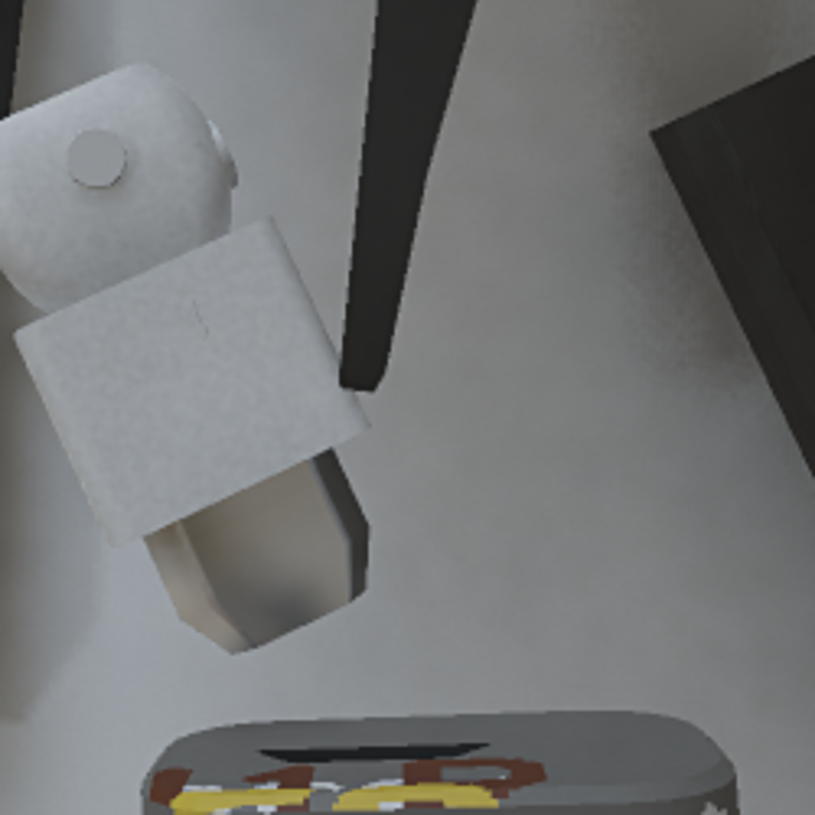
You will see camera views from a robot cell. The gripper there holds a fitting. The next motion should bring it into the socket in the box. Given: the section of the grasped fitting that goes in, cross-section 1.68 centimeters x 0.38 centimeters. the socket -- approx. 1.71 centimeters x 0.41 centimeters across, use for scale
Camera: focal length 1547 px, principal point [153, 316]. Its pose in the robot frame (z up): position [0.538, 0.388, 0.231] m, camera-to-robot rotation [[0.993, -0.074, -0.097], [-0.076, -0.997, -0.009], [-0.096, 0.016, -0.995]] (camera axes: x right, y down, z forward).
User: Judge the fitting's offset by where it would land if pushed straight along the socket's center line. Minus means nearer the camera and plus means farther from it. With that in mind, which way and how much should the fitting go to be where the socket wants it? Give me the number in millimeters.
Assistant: -8 mm

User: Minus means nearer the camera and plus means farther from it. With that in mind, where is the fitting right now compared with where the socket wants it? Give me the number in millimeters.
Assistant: +8 mm

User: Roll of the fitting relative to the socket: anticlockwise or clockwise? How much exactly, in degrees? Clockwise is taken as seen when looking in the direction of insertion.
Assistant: anticlockwise, 15°

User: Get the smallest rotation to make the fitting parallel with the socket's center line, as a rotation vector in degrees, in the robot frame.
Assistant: [-1, -1, -21]

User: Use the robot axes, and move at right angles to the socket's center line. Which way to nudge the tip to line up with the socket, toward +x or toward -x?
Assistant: +x

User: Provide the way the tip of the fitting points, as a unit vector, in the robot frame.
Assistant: [0.35, -0.93, 0.03]

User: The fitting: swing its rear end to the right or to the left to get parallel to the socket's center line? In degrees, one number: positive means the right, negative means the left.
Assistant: 21

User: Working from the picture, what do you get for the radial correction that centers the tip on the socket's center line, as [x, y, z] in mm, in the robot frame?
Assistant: [4.4, 0.4, 7.6]

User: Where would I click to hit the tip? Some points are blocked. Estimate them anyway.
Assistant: [301, 623]

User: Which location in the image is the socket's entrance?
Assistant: [371, 753]

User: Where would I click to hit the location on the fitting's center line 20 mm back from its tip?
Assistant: [193, 389]

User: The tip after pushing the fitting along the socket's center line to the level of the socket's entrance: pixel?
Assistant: [310, 732]

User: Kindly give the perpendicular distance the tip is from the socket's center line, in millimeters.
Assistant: 9 mm
